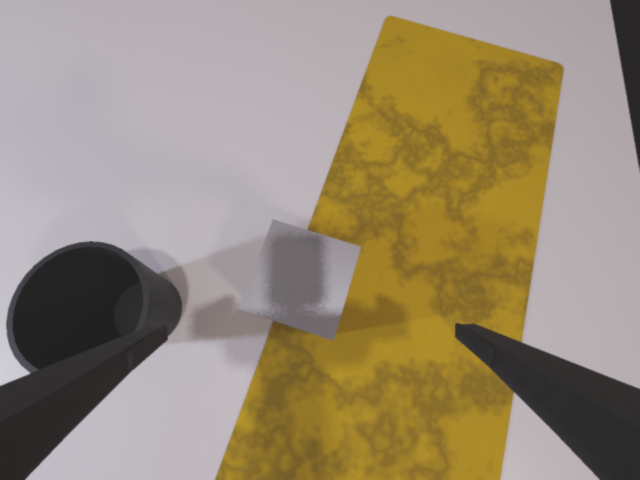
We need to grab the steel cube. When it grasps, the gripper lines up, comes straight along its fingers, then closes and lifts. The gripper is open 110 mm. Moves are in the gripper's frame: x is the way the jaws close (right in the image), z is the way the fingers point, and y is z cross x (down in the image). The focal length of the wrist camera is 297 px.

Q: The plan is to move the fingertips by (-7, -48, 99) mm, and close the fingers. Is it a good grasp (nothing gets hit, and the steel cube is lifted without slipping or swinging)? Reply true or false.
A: false
